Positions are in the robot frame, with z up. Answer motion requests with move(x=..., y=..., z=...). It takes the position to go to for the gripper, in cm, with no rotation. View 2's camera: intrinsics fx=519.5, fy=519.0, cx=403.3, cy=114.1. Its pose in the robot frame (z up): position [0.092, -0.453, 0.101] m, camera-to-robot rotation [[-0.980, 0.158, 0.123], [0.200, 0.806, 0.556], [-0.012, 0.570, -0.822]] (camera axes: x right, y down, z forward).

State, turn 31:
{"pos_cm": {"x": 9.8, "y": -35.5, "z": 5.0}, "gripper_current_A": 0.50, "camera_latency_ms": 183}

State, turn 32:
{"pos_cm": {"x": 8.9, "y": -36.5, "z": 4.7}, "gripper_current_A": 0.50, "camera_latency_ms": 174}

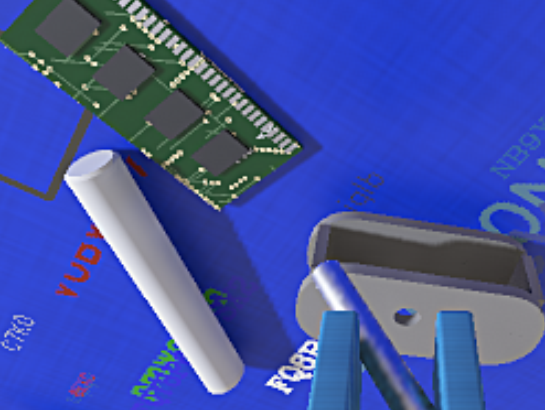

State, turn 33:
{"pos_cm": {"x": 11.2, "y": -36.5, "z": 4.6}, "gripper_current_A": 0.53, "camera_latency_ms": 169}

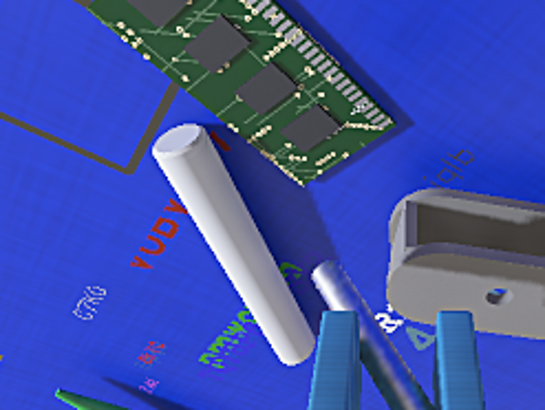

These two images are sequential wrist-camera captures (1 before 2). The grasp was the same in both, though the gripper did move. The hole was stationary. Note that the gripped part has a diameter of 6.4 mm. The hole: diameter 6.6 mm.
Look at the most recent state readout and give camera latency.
169 ms

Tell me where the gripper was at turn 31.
{"x": 9.8, "y": -35.5, "z": 5.0}
